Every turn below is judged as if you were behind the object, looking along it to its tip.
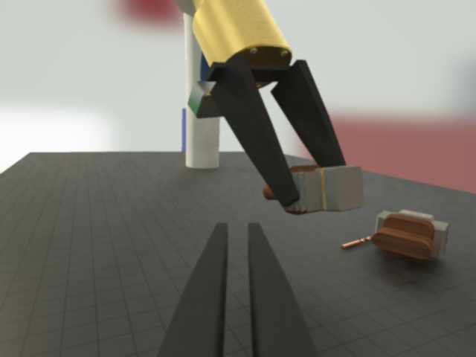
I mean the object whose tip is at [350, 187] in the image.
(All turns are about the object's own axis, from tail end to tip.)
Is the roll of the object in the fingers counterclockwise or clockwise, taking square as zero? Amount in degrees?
counterclockwise, 6°
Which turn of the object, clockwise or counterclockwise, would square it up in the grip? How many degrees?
clockwise, 6°
